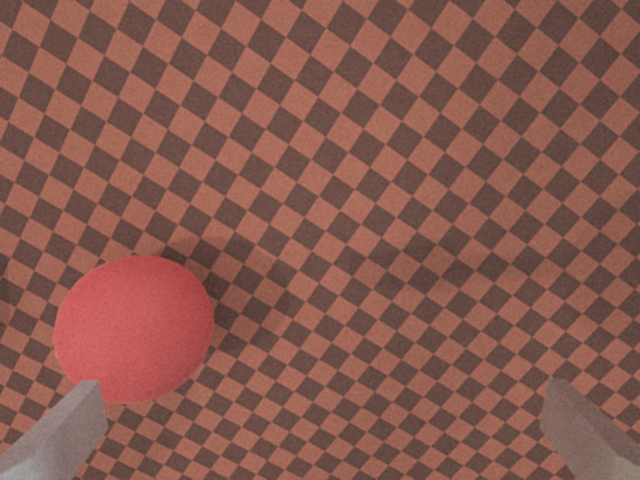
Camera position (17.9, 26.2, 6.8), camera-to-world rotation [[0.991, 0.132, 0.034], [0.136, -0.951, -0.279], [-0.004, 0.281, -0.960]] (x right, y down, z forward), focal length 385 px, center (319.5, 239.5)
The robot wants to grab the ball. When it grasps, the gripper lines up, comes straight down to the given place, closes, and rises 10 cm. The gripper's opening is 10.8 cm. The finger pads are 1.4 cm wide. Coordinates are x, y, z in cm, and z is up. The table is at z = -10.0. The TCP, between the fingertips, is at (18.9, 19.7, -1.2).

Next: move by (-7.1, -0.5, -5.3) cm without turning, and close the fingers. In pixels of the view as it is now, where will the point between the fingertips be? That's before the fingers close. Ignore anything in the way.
(133, 297)

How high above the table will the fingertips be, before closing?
3.6 cm

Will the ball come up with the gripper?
Yes.

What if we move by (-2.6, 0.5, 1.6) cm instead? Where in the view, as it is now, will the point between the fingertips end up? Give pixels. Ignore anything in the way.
(196, 424)

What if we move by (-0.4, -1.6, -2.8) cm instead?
(303, 384)

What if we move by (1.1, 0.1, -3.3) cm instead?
(355, 336)

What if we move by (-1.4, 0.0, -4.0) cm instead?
(283, 319)
